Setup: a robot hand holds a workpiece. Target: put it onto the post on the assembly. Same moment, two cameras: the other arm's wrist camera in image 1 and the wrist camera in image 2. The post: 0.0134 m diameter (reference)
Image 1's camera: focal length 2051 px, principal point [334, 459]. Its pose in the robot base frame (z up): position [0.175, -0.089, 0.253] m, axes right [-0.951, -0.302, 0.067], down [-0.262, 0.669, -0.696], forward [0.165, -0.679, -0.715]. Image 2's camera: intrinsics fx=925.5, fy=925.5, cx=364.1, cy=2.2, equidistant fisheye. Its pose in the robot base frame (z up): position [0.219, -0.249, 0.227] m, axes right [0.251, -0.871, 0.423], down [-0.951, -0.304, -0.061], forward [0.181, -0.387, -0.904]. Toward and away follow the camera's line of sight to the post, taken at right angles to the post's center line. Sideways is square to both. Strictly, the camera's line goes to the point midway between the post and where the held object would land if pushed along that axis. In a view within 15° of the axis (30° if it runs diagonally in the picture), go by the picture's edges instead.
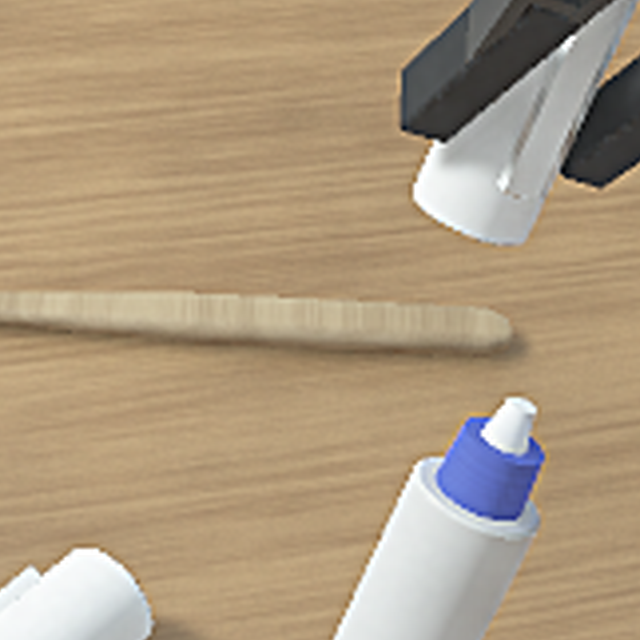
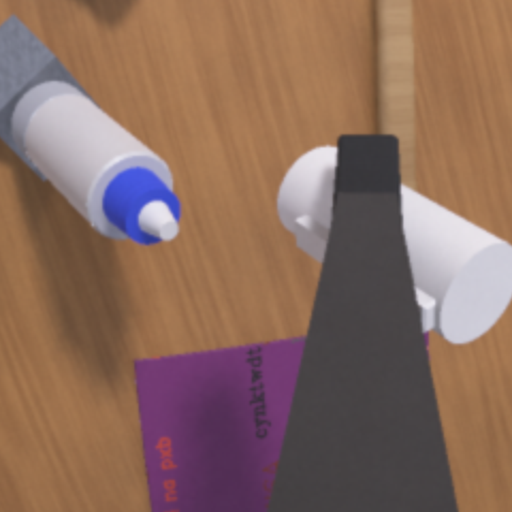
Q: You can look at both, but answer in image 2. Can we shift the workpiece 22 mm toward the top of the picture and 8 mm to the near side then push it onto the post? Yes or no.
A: No. That move goes the wrong way. Shift the workpiece 22 mm toward the bottom of the picture and 8 mm to the near side. Then slide it straight on.
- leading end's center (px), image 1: [469, 215]
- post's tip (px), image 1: [522, 404]
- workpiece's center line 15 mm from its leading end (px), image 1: [512, 120]
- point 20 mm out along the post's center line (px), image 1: [583, 280]
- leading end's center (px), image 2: [315, 190]
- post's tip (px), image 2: [169, 230]
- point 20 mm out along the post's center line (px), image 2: [226, 281]
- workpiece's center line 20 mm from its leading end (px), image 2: [388, 237]
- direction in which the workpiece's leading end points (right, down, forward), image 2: [-0.65, -0.25, 0.72]
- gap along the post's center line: 16 mm
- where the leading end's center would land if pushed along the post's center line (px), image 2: [264, 157]
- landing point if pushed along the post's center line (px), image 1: [424, 313]
